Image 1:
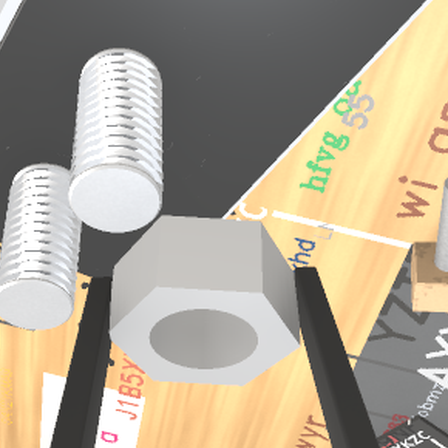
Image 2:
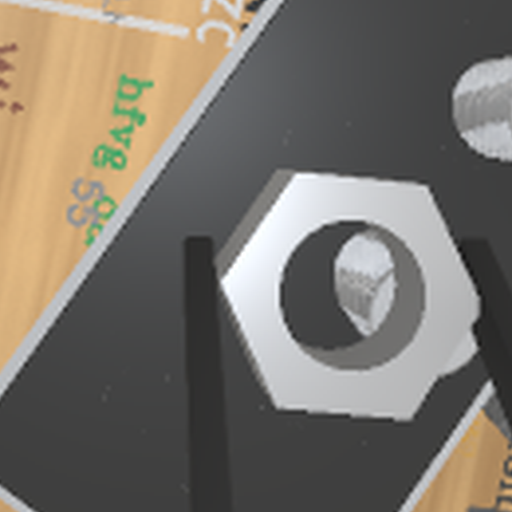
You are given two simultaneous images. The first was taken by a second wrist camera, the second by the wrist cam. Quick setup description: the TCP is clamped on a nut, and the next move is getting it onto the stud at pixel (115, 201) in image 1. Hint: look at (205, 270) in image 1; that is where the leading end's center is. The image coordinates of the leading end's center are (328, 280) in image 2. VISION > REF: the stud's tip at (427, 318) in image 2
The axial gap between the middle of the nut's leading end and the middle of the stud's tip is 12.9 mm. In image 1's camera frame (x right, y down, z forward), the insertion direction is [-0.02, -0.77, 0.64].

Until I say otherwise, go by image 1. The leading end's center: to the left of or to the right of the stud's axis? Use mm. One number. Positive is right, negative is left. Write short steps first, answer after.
Leading end at (205, 270), stud at (115, 201)
Gap along the axis ≈ 12.9 mm
Pushed straight on, it lands at (203, 224)
Its miss has a component of 87.6 px right
Scale that way ≈ 4.78 px/mm
Offset = 87.6 / 4.78 = 18.3 mm
Answer: 18.3

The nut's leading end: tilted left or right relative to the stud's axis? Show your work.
Leading end at (205, 270)
10 mm back along its center line: (204, 310)
If it were straight, that would be at (207, 309)
The difference has a component of 3.2 px left
At about 5.13 px/mm, that's 3.2 / 5.13 = 0.6 mm
Its back end leans asin(0.6 / 10) = 3° that way, so its leading end points right
Answer: Right

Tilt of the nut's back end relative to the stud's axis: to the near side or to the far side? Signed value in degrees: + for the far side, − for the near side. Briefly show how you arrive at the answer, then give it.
If it were straight, the nut would be seen about 49° from end-on
It's seen about 52° from end-on
Its back end leans 52 - 49 = 3° to the far side, so its leading end points to the near side
Answer: 3

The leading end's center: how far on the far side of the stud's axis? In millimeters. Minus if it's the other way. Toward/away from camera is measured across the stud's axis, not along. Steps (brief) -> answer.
Image 1: leading end at (205, 270), stud at (115, 201)
Image 2: leading end at (328, 280), stud at (427, 318)
Let g be the gap along the axis, d the offset away from image 1's camera, and s the offset to the right in image 1
s ≈ 18.3 mm
In image 1 it looks 12.8 mm out along the axis: 0.69 g + 0.72 d - 0.06 s = 12.8
In image 2 it looks -14.4 mm out along the axis: 0.27 g - 0.59 d - 0.76 s = -14.4
Solving: g = 13.0 mm, d = 6.8 mm
Answer: 6.8
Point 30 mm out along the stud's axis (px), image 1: (110, 317)
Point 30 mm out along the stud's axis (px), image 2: (474, 360)
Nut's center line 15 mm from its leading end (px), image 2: (349, 293)
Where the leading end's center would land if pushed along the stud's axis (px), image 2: (317, 267)

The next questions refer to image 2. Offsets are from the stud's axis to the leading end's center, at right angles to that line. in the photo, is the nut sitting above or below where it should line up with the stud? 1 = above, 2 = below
1

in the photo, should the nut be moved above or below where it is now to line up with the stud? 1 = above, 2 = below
2
